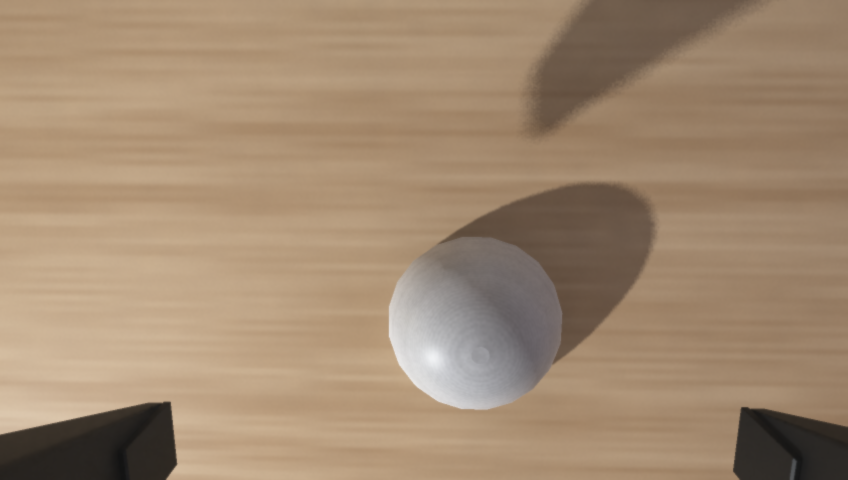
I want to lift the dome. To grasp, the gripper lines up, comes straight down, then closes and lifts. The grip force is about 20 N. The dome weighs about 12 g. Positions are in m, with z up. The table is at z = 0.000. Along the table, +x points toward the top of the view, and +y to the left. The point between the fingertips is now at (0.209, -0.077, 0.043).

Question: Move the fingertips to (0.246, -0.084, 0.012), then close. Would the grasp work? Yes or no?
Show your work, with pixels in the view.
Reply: Open fingertips: (251, 197) and (712, 198)
Their height above the table: 0.012 m
Way in: clear.
Between the pads: nothing. They close 0.009 m to the side of it.
Answer: No

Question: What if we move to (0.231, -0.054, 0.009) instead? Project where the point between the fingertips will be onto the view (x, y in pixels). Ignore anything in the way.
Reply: (345, 263)

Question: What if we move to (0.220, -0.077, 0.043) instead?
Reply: (452, 375)

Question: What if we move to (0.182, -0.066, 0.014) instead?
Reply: (398, 473)

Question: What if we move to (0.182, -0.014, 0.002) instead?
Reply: (200, 442)

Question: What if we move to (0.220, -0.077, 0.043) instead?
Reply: (452, 378)

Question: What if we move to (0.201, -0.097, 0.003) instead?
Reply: (528, 376)
